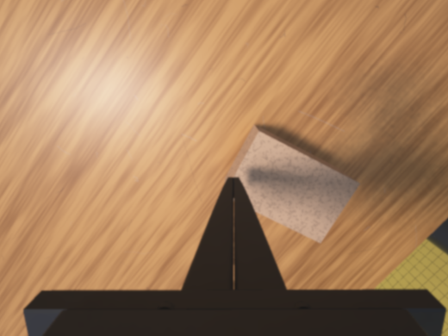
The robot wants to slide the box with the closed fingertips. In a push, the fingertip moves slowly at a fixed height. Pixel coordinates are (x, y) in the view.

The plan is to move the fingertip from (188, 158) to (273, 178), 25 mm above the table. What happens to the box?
It slides along with almost no turn.
